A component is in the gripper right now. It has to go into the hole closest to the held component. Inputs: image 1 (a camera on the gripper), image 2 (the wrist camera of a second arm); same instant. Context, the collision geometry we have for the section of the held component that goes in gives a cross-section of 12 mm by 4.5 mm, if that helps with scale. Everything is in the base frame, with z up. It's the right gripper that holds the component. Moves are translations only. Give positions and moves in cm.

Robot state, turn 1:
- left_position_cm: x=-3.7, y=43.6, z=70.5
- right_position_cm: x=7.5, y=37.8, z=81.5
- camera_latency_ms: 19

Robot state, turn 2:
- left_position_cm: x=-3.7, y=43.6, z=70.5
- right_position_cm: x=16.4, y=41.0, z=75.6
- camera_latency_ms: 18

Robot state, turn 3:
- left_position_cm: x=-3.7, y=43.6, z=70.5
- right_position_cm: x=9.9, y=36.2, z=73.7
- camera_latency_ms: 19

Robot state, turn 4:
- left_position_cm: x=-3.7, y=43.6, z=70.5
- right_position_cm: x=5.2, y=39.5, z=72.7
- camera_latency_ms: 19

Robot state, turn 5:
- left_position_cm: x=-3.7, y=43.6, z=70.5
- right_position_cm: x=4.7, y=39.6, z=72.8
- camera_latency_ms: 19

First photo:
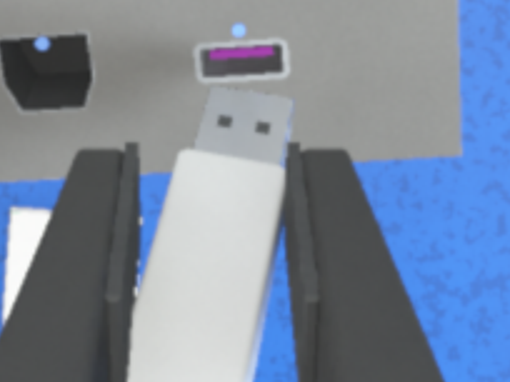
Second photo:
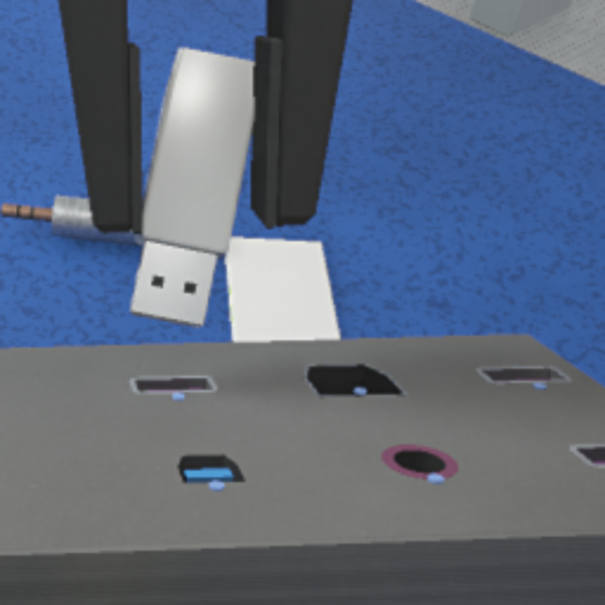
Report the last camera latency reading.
19 ms
